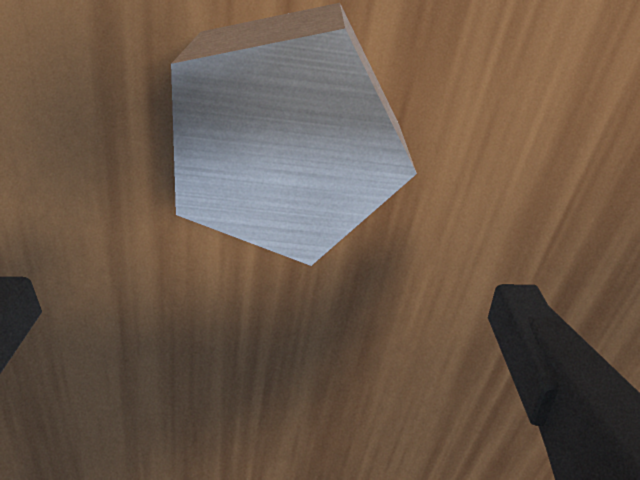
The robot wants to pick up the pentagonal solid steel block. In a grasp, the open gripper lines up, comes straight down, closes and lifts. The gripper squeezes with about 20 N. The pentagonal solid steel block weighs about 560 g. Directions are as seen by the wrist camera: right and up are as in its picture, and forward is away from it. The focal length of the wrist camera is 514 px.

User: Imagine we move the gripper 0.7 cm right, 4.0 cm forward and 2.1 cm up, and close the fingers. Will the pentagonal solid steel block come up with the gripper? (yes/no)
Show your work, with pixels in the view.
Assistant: Open fingertips: (137, 208) and (467, 214)
Their height above the table: 1.1 cm
Way in: clear.
The fingers overlap it by 2.1 cm from their tips.
They meet a corner or a slope.
That's too steep for friction to hold.
Answer: no

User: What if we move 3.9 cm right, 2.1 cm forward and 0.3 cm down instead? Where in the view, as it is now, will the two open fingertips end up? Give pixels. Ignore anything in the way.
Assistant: (237, 296) and (615, 301)
